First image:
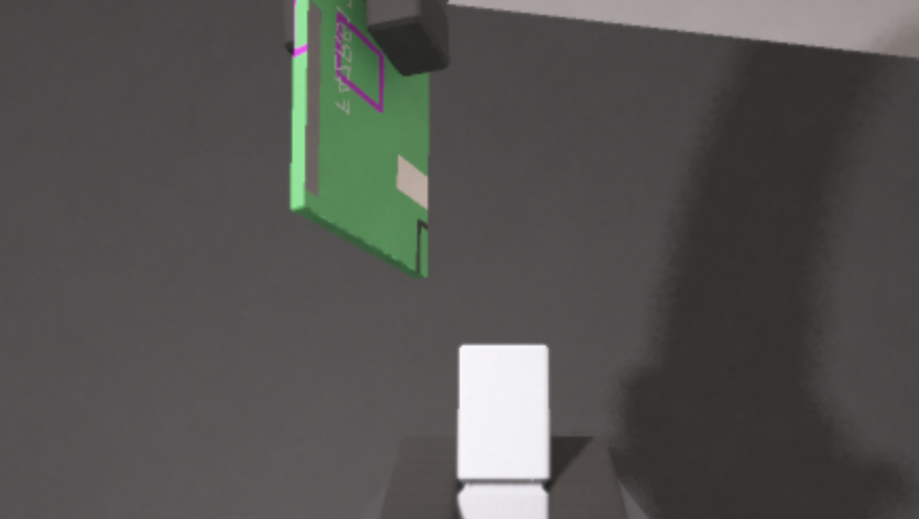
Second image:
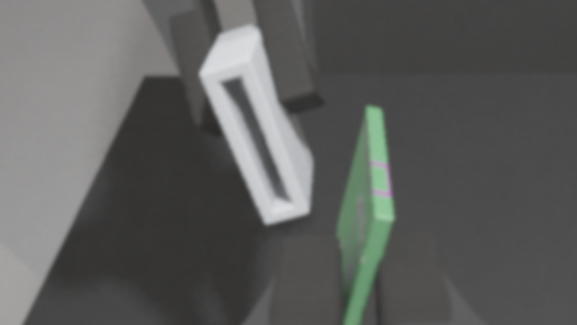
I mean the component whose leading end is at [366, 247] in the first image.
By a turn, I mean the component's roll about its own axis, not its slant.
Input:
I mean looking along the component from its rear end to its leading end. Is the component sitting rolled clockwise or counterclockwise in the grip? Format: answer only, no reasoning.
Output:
Clockwise
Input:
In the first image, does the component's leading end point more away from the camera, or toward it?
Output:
Toward
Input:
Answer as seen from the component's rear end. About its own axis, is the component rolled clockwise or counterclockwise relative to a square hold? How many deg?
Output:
15° clockwise
